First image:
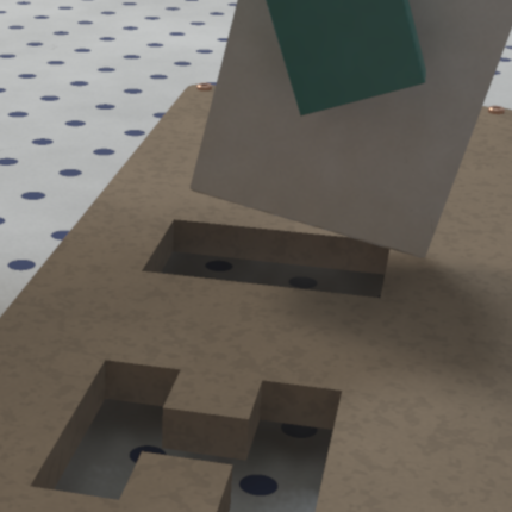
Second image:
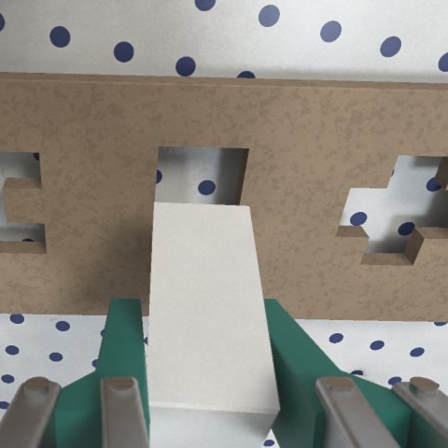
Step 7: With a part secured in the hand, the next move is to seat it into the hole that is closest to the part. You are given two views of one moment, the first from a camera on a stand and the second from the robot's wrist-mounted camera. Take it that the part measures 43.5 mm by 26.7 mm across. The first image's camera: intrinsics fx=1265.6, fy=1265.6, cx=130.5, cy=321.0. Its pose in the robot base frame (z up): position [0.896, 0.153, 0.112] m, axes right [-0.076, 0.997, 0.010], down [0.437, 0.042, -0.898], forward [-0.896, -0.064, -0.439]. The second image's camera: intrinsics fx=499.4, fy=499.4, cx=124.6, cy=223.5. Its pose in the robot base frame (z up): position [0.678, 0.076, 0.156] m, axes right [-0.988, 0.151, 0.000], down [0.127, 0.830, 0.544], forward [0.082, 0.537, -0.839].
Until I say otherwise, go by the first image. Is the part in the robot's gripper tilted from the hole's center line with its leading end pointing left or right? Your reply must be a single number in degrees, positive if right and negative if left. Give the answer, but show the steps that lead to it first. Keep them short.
Leading end at [313, 195]
10 mm back along its center line: [328, 148]
If it were straight, that would be at [317, 144]
The difference has a component of 11.2 px right
At about 5.5 px/mm, that's 11.2 / 5.5 = 2.0 mm
Its back end leans asin(2.0 / 10) = 12° that way, so its leading end points left
So: -12

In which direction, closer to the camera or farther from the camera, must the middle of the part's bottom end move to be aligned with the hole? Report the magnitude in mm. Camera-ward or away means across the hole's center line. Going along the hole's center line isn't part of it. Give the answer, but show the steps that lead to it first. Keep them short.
The first image: leading end at [313, 195], hole at [270, 255]
The second image: leading end at [194, 253], hole at [196, 209]
Let g be the gap along the axis, d the offset away from the first image's camera, and s the offset to the right in the first image
s ≈ 7.5 mm
In the first image it looks 11.7 mm out along the axis: 0.92 g + 0.39 d - 0.01 s = 11.7
In the second image it looks -3.7 mm across the axis (right is positive): 0.98 d - 0.18 s = -3.7
Solving: g = 13.8 mm, d = -2.4 mm
So: Farther, 2.4 mm

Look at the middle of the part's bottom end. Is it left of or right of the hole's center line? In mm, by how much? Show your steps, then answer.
Leading end at [313, 195], hole at [270, 255]
Gap along the axis ≈ 13.8 mm
Pushed straight in, it lands at [308, 263]
Its miss has a component of 38.9 px right
Scale that way ≈ 5.21 px/mm
Offset = 38.9 / 5.21 = 7.5 mm
So: Right, 7.5 mm

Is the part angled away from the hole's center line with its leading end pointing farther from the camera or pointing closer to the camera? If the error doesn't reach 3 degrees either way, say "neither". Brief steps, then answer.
Leading end at [313, 195]
10 mm back along its center line: [328, 148]
If it were straight, that would be at [317, 144]
The difference has a component of 1.5 px closer to the camera
At about 1.69 px/mm, that's 1.5 / 1.69 = 0.9 mm
Its back end leans asin(0.9 / 10) = 5° that way, so its leading end points farther from the camera
So: Farther
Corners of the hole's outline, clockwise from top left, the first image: [173, 219], [391, 241], [380, 298], [141, 271]
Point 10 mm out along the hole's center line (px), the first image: [273, 207]
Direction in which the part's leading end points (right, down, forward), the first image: [-0.20, 0.82, 0.53]
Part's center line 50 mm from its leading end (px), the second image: [199, 407]
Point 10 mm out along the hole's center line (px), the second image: [200, 226]
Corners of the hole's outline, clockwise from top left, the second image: [158, 146], [249, 148], [229, 264], [150, 263]
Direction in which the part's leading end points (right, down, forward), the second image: [0.07, -0.71, 0.70]
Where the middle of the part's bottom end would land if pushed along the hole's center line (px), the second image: [189, 229]

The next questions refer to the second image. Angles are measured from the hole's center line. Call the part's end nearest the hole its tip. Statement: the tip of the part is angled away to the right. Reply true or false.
true

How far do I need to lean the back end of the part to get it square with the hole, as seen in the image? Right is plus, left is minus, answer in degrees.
7°
